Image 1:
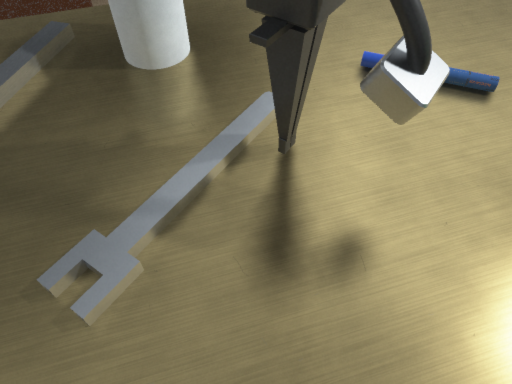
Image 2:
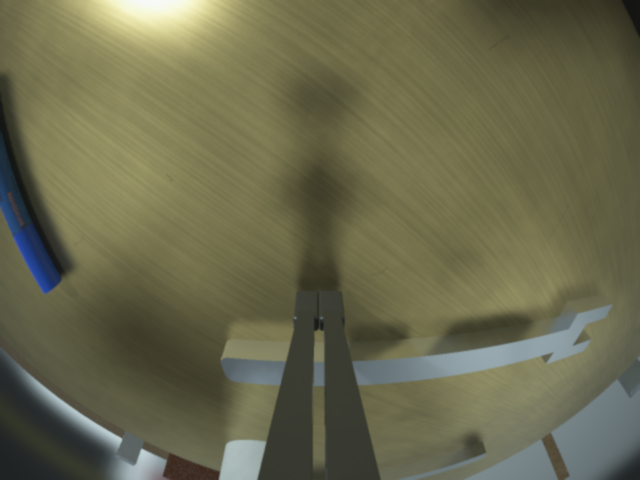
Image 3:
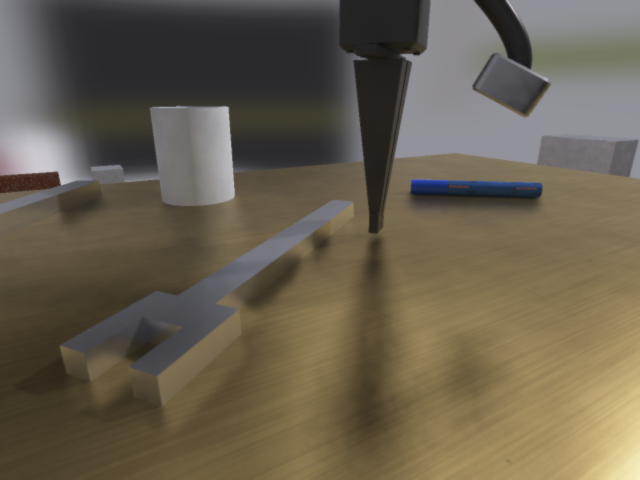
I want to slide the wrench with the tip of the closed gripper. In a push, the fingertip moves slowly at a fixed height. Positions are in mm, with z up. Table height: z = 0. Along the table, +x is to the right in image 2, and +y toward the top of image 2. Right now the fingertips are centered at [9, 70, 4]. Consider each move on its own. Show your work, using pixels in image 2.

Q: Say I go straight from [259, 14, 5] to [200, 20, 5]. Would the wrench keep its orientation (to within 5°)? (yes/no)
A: Center of mass: [480, 351]
Path: [605, 325] to [573, 331]
Looking along the push, its line passes 6 mm right of the center of mass.
The fingertip meets that side 57° from head-on, so it slides along it, and the force ends up near the center of mass.
Answer: yes

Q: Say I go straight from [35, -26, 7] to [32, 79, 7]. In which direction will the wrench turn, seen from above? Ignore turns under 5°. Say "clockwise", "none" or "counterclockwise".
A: Center of mass: [480, 351]
Path: [357, 408] to [373, 283]
Looking along the push, its line passes 71 mm left of the center of mass.
Pushing on the left turns it clockwise.
Answer: clockwise

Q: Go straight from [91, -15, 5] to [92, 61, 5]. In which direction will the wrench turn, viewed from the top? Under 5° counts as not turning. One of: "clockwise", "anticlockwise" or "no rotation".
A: Center of mass: [480, 351]
Path: [442, 389] to [483, 306]
Looking along the push, its line passes 12 mm left of the center of mass.
Pushing on the left turns it clockwise.
Answer: clockwise

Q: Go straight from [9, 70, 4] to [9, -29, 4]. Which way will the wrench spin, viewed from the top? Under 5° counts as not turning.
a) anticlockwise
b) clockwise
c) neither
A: Center of mass: [480, 351]
Path: [319, 297] to [318, 408]
Looking along the push, its line passes 95 mm right of the center of mass.
Pushing on the right turns it counterclockwise.
Answer: a

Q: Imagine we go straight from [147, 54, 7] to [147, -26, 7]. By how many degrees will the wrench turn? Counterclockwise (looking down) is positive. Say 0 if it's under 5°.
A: Center of mass: [480, 351]
Path: [551, 307] to [501, 387]
Looking along the push, its line passes 43 mm left of the center of mass.
Pushing on the left turns it clockwise.
Answer: -26
